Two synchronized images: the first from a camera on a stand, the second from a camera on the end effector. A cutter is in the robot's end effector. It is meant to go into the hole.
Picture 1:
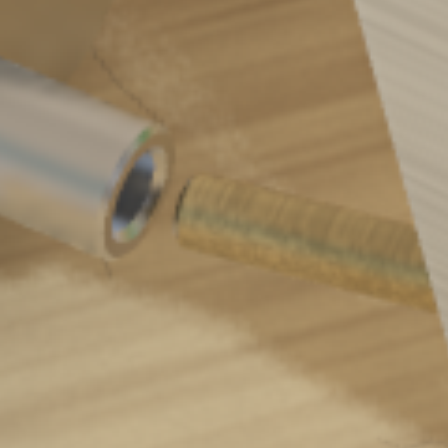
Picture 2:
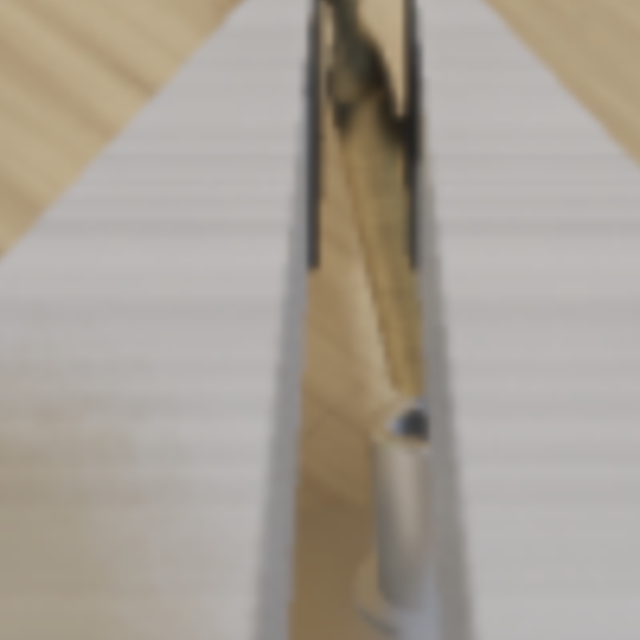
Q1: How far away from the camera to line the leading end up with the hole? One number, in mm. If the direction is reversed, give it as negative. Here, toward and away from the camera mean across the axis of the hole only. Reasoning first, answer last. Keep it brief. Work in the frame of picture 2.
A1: Picture 2: leading end at (423, 382), hole at (426, 418)
Picture 1: leading end at (187, 208), hole at (139, 194)
Let g be the gap along the axis, d the offset away from picture 2's camera, and s the offset to the right in picture 2
s ≈ -0.1 mm
In picture 2 it looks 2.7 mm out along the axis: 0.86 g + 0.51 d = 2.7
In picture 1 it looks -0.4 mm across the axis (down is positive): 0.55 d + 0.84 s = -0.4
Solving: g = 3.5 mm, d = -0.6 mm
Final answer: +0.6
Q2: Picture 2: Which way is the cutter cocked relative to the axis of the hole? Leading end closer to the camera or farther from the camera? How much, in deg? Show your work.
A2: If it were straight, the cutter would be seen about 60° from end-on
It's seen about 57° from end-on
Its rear end leans 60 - 57 = 3° closer to the camera, so its leading end points farther from the camera
Final answer: farther, 3 deg
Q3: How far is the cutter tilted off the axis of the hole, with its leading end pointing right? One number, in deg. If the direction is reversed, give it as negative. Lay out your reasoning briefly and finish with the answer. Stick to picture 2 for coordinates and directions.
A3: Leading end at (423, 382)
30 mm back along its center line: (349, 36)
If it were straight, that would be at (403, 21)
The difference has a component of 54.5 px left
At about 13.75 px/mm, that's 54.5 / 13.75 = 4.0 mm
Its rear end leans asin(4.0 / 30) = 8° that way, so its leading end points right
Final answer: +8
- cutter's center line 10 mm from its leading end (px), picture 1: (333, 245)
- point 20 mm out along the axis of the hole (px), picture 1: (416, 312)
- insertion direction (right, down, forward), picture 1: [-0.88, -0.33, 0.33]
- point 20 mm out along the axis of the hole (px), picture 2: (413, 187)
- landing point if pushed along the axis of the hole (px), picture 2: (425, 421)
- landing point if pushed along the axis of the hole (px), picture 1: (139, 188)
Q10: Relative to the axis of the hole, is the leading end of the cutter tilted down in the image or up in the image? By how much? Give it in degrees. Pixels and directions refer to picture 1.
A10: down, 8 deg
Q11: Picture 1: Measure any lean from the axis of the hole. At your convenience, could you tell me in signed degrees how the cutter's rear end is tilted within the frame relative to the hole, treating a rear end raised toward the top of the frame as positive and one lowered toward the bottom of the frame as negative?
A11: +8°
